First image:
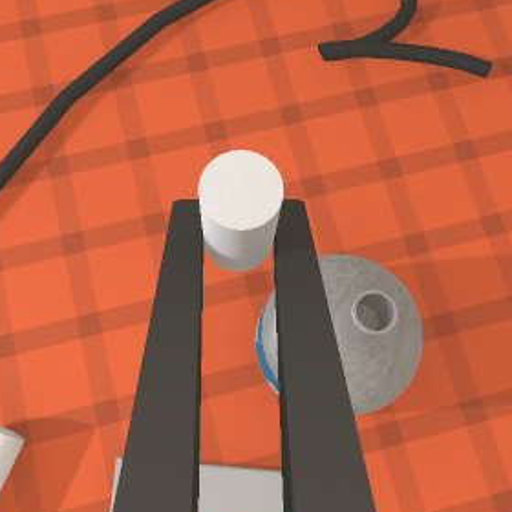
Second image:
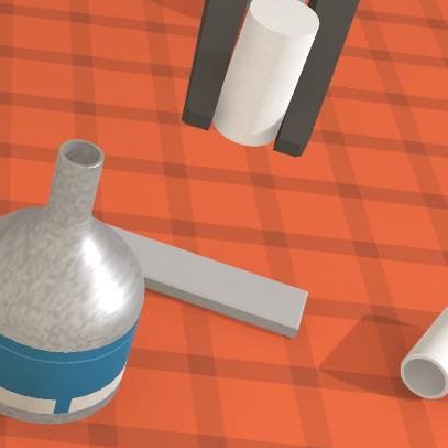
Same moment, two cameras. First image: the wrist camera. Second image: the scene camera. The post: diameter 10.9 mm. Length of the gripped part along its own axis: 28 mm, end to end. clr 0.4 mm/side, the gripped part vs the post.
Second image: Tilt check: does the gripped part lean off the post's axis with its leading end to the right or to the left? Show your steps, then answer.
Leading end at [244, 125]
20 mm back along its center line: [272, 49]
If it were straight, that would be at [269, 46]
The difference has a component of 3.5 px to the right
At about 5.01 px/mm, that's 3.5 / 5.01 = 0.7 mm
Its tail end leans asin(0.7 / 20) = 2° that way, so its leading end points to the left
Final answer: left
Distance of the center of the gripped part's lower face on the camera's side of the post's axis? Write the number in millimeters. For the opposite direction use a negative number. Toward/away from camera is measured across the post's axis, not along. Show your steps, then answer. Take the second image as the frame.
The second image: leading end at [244, 125], post at [81, 153]
The first image: leading end at [238, 238], post at [375, 311]
Let g be the gap along the axis, d the offset away from the second image's camera, and s the offset to the right in the second image
s ≈ 33.2 mm
In the second image it looks 13.0 mm out along the axis: 0.8 g + 0.59 d - 0.04 s = 13.0
In the first image it looks -26.6 mm across the axis (down is positive): 0.87 d - 0.5 s = -26.6
Solving: g = 26.4 mm, d = -11.5 mm
Final answer: 11.5
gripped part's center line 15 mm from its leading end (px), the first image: [239, 215]
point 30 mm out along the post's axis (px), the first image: [411, 288]
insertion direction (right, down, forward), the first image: [-0.02, 0.30, 0.95]
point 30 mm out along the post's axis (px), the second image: [105, 45]
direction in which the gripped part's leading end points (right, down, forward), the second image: [-0.15, 0.73, 0.67]
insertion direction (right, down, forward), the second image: [-0.12, 0.76, 0.63]
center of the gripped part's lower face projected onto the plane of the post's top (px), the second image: [214, 219]
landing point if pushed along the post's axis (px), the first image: [232, 265]
